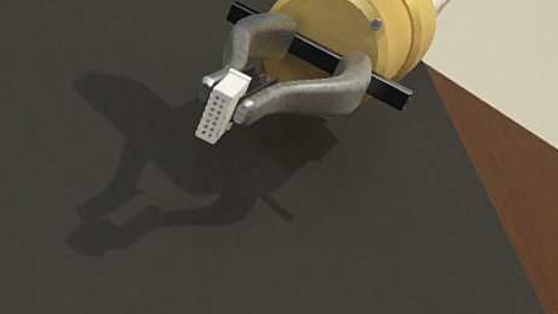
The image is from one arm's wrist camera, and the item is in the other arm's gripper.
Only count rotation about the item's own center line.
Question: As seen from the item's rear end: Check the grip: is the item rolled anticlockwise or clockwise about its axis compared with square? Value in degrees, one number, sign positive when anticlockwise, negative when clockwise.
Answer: 0
